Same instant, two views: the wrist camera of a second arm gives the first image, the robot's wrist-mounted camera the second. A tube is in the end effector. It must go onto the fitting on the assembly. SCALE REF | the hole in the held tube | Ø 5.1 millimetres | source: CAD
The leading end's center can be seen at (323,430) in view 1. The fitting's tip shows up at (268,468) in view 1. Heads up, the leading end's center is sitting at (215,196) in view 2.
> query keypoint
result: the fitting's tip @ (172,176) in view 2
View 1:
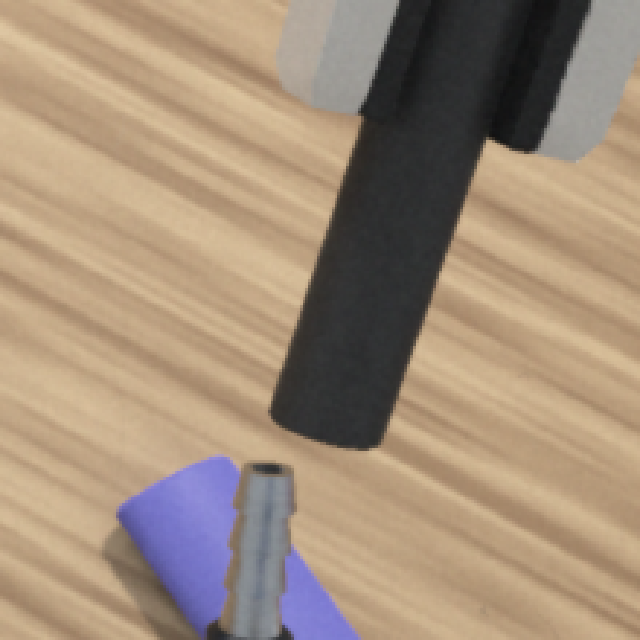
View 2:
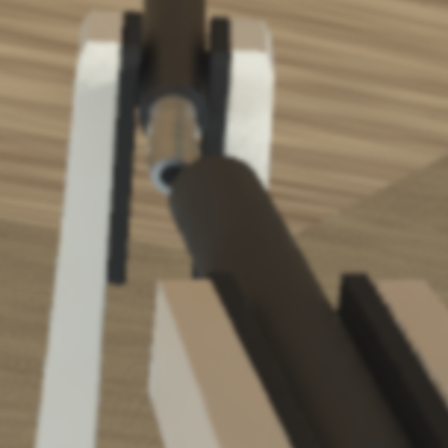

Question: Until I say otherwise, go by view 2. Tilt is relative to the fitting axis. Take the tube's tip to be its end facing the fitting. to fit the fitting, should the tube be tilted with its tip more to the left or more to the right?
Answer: right

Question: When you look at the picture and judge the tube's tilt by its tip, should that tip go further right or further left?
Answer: The tip should go further right.

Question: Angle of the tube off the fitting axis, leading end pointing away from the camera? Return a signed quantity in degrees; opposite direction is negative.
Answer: 0

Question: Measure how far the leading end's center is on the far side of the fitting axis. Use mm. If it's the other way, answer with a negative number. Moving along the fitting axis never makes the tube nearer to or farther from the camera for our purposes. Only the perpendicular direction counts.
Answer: 0.4
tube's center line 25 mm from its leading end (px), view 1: (436,92)
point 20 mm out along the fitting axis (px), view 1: (298,200)
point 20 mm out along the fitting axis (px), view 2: (171,283)
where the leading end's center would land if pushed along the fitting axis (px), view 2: (214,181)
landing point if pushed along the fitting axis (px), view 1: (318,469)
